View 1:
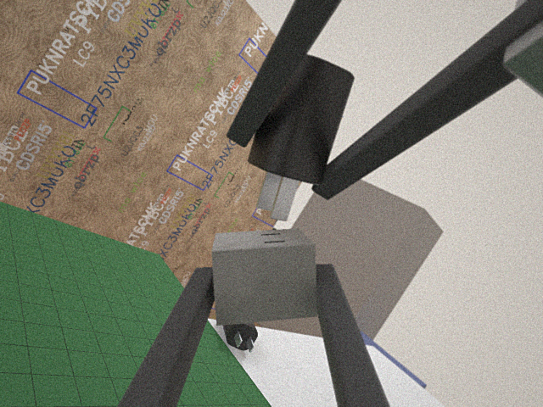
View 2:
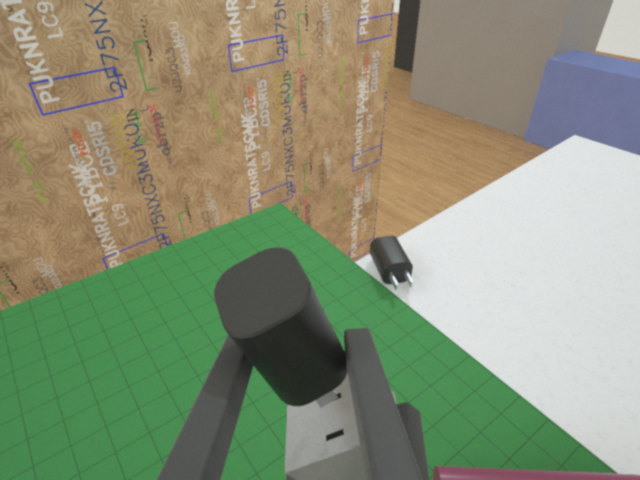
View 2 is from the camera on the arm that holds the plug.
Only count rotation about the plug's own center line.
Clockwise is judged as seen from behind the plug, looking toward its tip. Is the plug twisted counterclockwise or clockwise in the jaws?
Counterclockwise
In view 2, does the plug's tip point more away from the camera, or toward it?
Away
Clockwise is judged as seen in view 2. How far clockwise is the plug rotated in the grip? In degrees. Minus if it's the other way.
-21
